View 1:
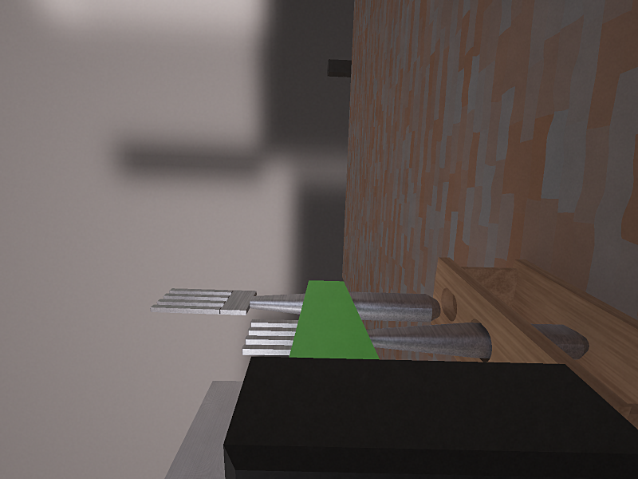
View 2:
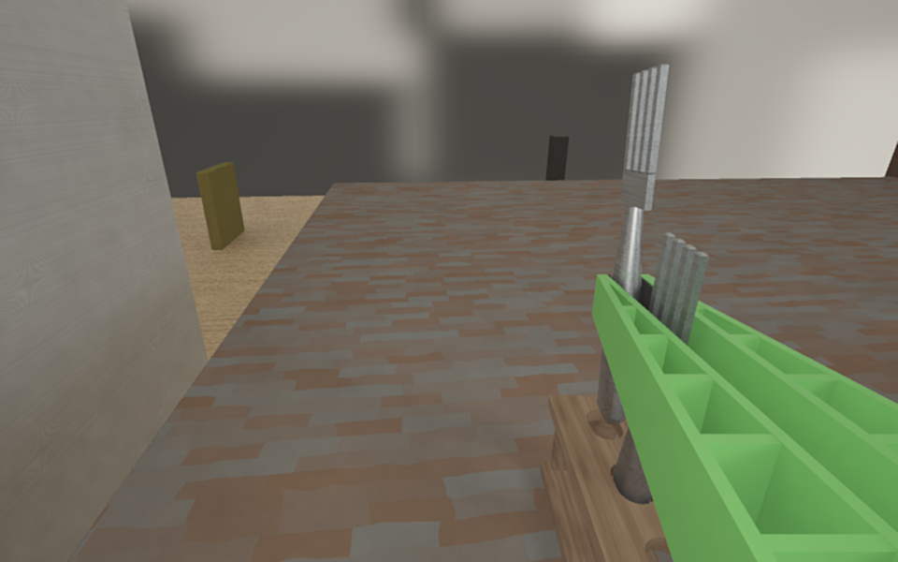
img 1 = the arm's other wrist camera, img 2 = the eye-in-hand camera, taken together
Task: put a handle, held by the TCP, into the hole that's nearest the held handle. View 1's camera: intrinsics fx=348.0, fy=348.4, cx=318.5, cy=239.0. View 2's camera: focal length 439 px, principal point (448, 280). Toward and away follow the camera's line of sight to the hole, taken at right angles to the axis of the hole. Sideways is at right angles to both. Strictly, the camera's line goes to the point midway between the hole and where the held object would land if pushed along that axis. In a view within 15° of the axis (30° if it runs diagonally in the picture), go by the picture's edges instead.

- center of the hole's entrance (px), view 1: (448, 304)
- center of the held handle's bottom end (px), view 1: (437, 308)
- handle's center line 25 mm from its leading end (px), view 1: (374, 306)
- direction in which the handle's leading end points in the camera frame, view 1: [1.00, 0.02, -0.04]
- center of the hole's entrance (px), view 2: (604, 424)
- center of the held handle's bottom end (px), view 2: (611, 418)
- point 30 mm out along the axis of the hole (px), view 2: (616, 354)
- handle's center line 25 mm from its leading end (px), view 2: (618, 354)
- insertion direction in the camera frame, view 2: [-0.01, 0.93, 0.38]
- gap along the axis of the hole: 6.2 mm
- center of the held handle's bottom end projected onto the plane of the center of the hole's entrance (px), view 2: (608, 431)
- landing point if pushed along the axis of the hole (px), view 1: (452, 308)
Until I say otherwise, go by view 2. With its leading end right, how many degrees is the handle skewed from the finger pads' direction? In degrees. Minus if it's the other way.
+1
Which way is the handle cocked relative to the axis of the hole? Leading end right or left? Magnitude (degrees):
right, 3 degrees
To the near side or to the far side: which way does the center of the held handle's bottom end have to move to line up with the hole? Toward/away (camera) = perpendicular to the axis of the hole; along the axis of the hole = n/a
far side
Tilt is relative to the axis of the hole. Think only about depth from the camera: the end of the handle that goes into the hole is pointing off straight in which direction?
Toward the camera
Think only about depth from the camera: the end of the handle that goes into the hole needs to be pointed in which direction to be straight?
Away from the camera
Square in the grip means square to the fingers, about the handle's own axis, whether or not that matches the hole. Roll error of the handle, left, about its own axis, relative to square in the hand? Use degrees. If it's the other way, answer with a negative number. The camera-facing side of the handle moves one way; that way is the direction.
0
